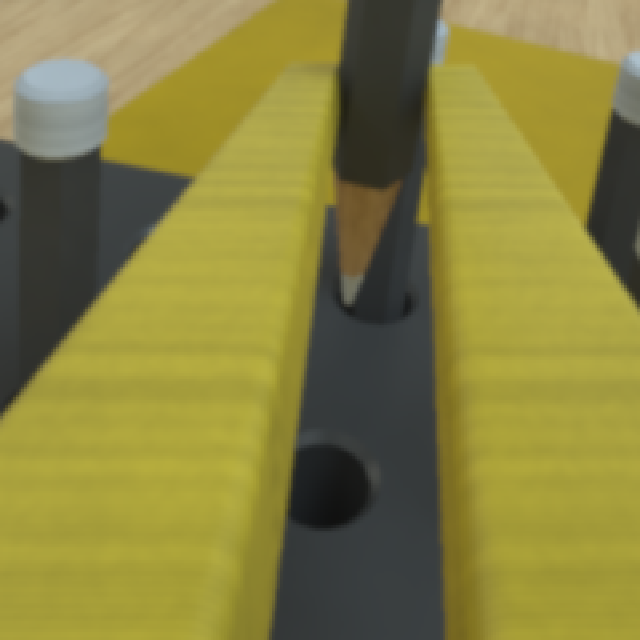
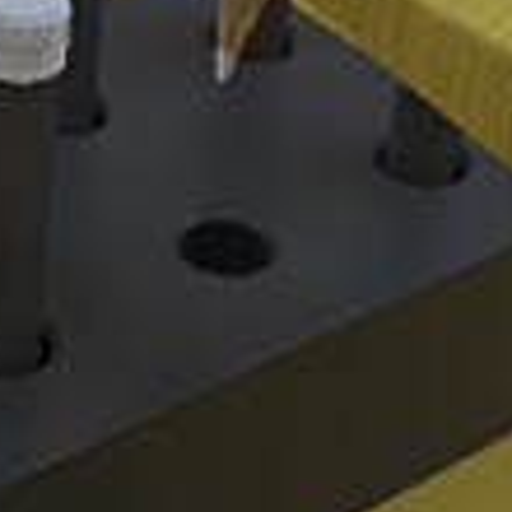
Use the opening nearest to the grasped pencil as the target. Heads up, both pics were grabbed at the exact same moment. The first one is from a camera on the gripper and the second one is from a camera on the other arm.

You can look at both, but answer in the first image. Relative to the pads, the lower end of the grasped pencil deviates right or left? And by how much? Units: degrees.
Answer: 7 deg left
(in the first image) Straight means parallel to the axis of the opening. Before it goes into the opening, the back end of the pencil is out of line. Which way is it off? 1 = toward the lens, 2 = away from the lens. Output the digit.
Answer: 1
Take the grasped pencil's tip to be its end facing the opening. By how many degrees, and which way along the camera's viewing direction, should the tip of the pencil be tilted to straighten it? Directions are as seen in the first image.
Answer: 6° toward the camera
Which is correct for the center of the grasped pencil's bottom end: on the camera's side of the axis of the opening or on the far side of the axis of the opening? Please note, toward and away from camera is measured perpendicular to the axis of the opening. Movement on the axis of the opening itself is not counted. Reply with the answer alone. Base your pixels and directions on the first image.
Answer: Far side
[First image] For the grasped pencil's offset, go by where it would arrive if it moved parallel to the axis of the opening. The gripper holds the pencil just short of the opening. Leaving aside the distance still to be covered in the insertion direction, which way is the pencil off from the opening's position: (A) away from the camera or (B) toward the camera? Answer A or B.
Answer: A
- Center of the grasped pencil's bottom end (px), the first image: (348, 300)
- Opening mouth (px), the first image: (323, 477)
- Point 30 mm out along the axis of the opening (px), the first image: (348, 291)
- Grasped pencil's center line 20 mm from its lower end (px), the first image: (367, 177)
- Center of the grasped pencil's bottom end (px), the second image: (220, 78)
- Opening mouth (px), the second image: (225, 241)
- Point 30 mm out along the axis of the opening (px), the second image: (250, 61)
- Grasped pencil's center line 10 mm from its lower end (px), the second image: (236, 18)
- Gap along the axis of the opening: 25 mm
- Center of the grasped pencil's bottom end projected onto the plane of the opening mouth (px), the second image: (201, 225)
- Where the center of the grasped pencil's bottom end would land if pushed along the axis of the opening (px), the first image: (327, 448)
